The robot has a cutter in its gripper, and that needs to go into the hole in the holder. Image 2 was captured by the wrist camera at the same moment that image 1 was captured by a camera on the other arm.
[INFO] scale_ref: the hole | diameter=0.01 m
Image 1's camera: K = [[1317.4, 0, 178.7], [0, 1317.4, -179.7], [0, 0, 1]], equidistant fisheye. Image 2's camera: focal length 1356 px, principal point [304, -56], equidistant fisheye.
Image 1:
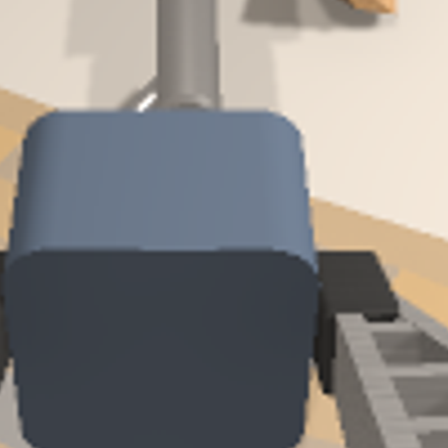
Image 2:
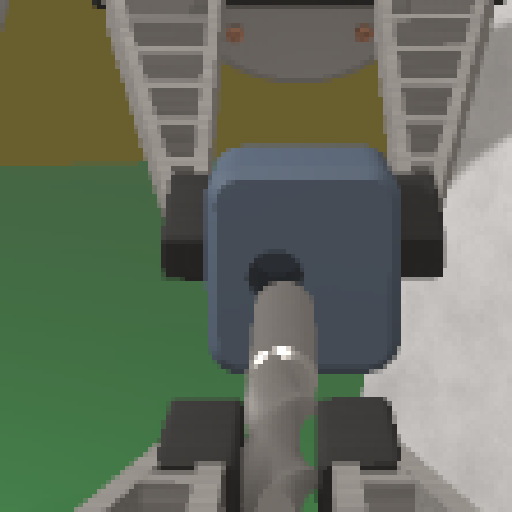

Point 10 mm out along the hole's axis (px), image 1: [200, 167]
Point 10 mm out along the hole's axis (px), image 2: [275, 291]
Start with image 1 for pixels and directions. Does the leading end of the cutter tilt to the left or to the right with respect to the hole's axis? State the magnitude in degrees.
0 degrees
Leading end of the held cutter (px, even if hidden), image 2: [284, 308]
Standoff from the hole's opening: 20 mm
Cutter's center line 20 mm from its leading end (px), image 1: [187, 43]
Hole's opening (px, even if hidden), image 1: [201, 216]
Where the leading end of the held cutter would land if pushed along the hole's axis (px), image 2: [284, 278]
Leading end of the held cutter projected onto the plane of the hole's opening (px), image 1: [189, 217]
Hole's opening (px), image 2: [275, 277]
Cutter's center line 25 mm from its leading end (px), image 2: [283, 353]
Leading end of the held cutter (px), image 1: [188, 123]
